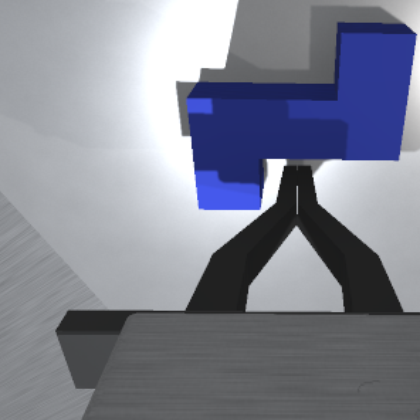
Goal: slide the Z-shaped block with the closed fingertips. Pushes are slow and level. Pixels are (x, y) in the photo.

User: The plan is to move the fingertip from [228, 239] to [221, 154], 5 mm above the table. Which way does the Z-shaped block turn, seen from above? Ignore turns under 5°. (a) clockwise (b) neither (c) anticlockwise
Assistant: a

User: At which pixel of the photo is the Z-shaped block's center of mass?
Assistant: [297, 120]

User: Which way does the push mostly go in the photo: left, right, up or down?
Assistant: up
